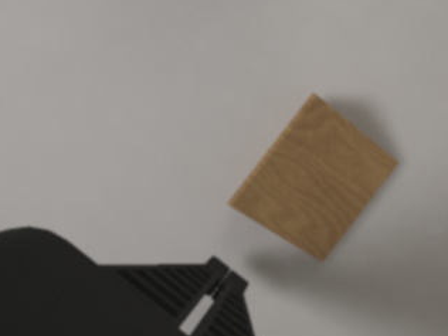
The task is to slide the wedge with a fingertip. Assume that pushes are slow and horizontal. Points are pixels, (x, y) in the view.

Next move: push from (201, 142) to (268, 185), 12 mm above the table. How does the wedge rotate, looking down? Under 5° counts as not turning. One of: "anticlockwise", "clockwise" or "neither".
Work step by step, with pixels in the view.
In the view, it goes mostly right.
The center of mass is at (307, 171).
The push's line passes below the center of mass.
Pushing right, below the center of mass, turns it counterclockwise.
Answer: anticlockwise
